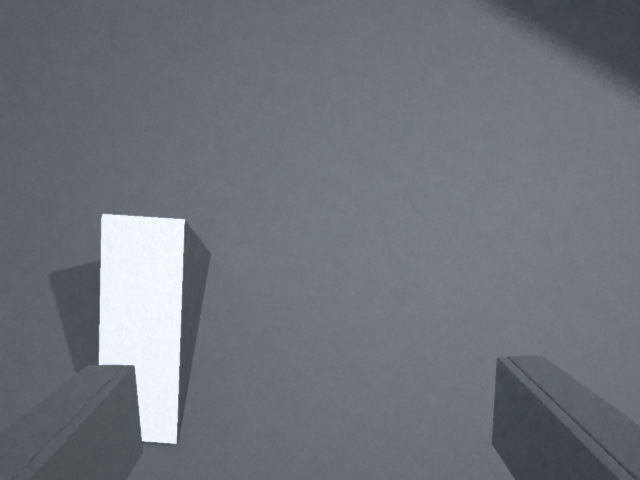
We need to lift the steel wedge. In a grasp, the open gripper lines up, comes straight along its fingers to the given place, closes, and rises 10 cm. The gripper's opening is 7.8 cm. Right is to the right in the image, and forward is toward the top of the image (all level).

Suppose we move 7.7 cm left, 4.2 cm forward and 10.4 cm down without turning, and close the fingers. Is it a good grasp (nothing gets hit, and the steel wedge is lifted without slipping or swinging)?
Yes.

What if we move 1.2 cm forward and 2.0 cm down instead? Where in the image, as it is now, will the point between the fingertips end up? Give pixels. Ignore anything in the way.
(316, 356)

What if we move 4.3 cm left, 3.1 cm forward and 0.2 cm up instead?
(138, 267)

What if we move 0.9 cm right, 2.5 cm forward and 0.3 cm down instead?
(352, 295)
